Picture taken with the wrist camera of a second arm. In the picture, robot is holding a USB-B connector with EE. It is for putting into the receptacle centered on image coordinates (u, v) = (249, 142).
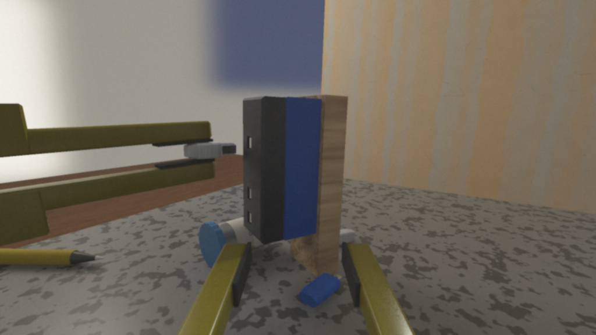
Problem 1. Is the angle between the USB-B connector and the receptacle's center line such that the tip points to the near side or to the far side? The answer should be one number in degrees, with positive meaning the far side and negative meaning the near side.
14
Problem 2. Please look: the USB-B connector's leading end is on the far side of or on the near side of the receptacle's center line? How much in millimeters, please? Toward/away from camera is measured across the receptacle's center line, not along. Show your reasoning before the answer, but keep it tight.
Tip at [233, 148], receptacle at [249, 142]
Gap along the axis ≈ 1.9 mm
Pushed straight in, it lands at [236, 148]
Its miss has a component of 13.1 px to the far side
Scale that way ≈ 0.52 px/mm
Offset = 13.1 / 0.52 = 25.2 mm
So: 25.2 mm to the far side
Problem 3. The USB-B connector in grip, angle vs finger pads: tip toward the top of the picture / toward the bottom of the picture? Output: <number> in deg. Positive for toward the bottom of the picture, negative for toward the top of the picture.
4
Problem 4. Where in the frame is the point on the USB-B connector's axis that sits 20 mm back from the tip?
[207, 150]
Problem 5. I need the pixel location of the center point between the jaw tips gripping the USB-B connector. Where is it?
[210, 149]
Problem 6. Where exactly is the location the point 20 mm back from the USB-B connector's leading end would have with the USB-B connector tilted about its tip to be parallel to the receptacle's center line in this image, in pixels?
[204, 149]
